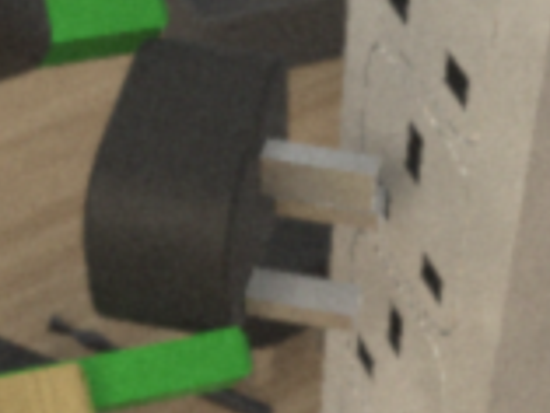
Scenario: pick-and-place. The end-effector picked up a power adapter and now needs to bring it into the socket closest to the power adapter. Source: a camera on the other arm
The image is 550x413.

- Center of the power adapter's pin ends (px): [375, 218]
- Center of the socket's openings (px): [410, 190]
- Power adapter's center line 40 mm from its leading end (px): [130, 177]
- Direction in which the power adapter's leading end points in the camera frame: [0.97, 0.18, -0.13]
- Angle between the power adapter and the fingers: 32°
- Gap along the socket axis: 8.1 mm
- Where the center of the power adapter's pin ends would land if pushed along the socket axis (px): [423, 207]
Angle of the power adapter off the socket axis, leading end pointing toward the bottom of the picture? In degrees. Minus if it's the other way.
21
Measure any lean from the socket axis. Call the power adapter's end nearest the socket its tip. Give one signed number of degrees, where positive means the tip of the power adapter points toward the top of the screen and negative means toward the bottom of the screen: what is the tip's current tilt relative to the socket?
-21
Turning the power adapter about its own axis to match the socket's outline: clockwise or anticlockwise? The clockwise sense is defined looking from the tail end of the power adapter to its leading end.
Anticlockwise
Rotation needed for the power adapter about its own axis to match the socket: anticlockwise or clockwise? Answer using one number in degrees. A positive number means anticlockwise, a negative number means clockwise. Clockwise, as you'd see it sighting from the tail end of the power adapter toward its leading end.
8
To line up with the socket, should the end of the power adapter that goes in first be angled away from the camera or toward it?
away
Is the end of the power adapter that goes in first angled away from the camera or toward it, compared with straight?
toward
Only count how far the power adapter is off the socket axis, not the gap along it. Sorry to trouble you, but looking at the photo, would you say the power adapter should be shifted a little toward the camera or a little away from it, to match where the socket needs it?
away
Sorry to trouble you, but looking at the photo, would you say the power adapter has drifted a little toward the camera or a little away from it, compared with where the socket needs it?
toward
